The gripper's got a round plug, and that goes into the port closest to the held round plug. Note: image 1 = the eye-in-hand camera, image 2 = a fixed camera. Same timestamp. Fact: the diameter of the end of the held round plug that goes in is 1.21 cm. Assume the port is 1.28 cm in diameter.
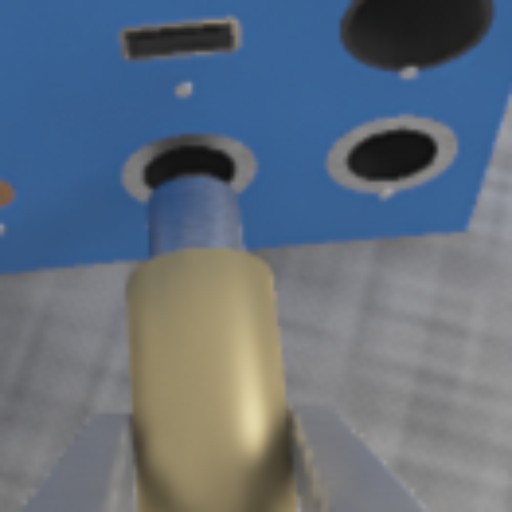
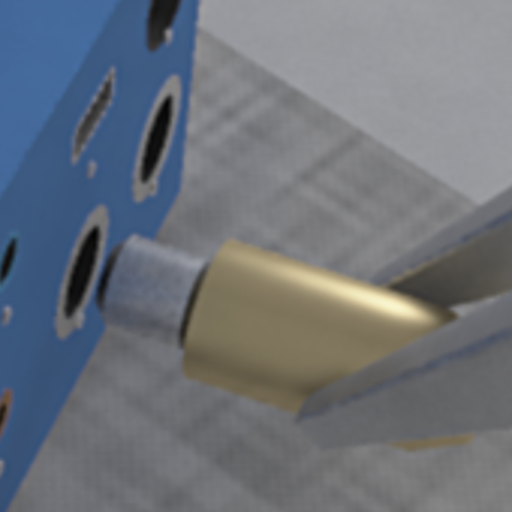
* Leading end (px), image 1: (191,191)
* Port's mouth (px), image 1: (189,172)
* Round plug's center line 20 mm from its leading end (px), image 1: (202,327)
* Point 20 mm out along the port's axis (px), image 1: (203,304)
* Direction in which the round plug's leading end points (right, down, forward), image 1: [-0.05, -0.93, 0.36]
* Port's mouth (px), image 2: (82,271)
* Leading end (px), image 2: (107,275)
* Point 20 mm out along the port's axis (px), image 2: (227,317)
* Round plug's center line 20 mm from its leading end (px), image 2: (252,322)
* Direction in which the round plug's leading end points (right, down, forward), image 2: [-0.94, -0.30, 0.15]
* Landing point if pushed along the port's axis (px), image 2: (82,267)
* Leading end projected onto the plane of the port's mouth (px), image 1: (188,169)

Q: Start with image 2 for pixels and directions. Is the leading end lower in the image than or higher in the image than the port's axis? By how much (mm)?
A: 0.5 mm higher
